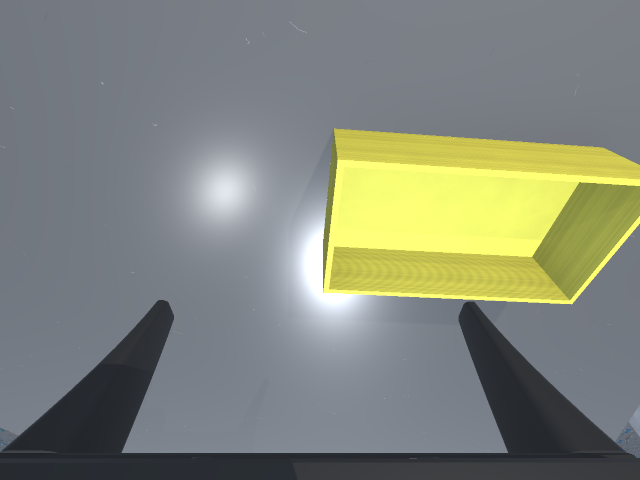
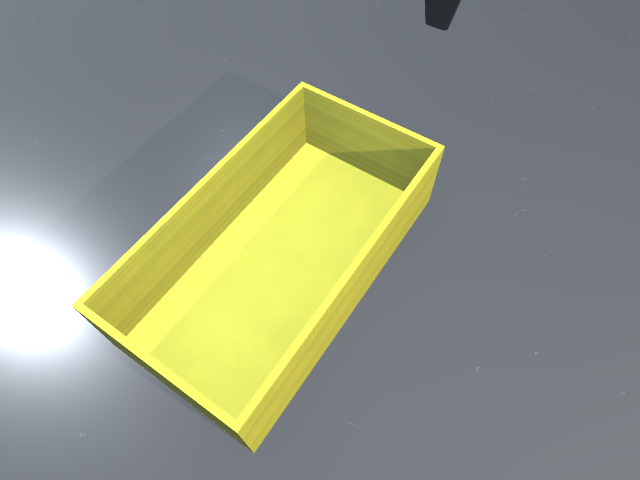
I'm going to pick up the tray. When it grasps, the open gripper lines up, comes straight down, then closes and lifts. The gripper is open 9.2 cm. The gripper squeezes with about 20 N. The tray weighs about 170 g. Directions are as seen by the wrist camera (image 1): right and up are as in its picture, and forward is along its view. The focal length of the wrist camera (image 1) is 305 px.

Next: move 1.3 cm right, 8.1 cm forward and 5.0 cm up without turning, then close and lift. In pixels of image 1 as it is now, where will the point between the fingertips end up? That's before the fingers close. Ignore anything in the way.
[340, 191]

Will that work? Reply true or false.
false

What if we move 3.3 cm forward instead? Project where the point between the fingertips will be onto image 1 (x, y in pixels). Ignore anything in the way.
[317, 291]
